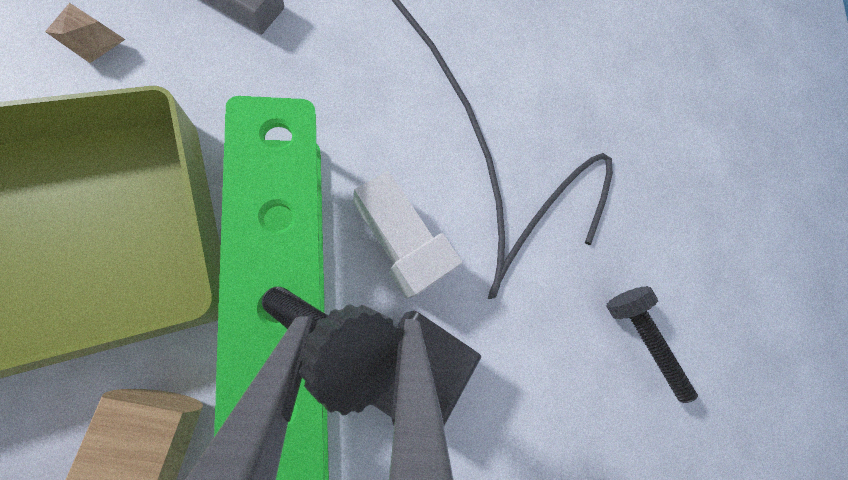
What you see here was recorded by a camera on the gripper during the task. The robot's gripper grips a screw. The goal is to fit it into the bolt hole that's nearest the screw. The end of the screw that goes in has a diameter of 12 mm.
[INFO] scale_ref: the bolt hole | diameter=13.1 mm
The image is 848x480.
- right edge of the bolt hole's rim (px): (292, 307)
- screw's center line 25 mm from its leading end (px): (298, 316)
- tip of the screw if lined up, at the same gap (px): (275, 306)
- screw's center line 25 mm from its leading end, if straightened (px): (263, 294)
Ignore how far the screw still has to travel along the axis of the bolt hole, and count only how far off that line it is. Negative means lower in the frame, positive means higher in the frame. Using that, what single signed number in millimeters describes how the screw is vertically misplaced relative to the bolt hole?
+3.0 mm
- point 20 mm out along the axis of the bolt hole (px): (268, 304)
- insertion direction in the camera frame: [-0.21, 0.22, 0.95]
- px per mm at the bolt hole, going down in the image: 2.4
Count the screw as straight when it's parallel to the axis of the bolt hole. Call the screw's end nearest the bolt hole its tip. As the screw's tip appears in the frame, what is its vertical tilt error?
Tip tilted up
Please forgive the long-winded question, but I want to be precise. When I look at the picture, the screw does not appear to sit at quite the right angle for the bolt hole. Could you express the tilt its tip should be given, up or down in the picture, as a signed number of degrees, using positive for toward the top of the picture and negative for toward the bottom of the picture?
-17.1°
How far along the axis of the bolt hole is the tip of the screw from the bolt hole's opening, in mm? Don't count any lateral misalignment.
Unclear when looking along the axis: roughly 0 to 11 mm. A side view would settle it.
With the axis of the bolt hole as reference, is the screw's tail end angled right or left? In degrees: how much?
right, 28.2°
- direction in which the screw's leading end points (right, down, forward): [-0.64, -0.12, 0.76]
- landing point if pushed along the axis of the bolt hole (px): (277, 300)
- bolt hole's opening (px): (276, 307)
